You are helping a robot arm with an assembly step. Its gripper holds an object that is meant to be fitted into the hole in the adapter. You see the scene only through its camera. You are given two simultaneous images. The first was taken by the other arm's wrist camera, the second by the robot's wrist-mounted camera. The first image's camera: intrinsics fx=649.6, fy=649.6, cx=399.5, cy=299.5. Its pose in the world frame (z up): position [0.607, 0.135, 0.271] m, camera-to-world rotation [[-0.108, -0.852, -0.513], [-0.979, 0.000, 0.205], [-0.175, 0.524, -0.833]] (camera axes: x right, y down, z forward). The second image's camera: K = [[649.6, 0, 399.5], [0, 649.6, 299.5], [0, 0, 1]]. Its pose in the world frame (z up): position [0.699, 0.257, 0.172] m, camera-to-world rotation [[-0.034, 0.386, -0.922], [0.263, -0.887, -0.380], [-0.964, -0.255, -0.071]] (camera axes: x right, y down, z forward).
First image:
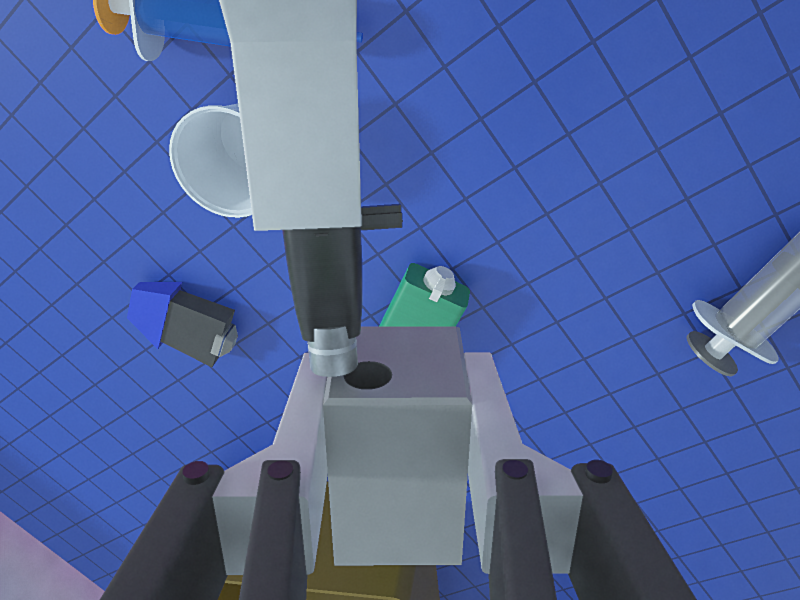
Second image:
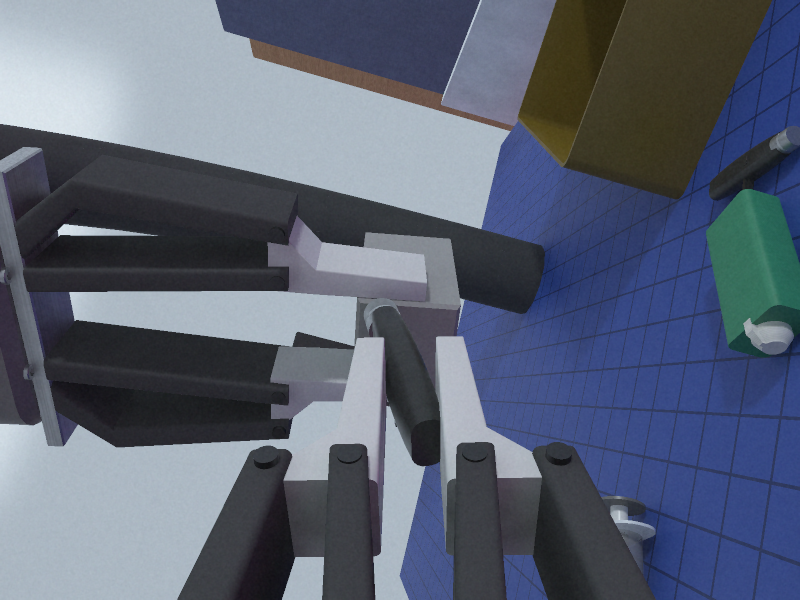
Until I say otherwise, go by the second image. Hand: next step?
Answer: Swing the object's rear end 11 degrees left and 3 degrees farther from the camera, pivoting on its tip. Move the object 1.9 mm right and 7.2 mm farther from the camera. Then guide it straight in.
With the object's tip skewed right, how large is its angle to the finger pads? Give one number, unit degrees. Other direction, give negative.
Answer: -12
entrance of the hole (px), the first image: (367, 374)
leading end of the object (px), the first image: (334, 367)
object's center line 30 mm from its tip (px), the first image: (322, 232)
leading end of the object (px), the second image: (380, 313)
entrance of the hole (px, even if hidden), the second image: (386, 327)
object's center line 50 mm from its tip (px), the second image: (417, 413)
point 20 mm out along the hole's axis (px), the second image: (384, 365)
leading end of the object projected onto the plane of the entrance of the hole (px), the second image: (381, 307)
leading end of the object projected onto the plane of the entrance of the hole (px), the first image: (335, 380)
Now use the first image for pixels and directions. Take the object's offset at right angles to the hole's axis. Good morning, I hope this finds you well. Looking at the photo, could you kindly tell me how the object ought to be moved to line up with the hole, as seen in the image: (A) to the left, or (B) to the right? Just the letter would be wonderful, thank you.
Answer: B
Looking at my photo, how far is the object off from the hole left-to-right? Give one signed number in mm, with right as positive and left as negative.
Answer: -7.3 mm
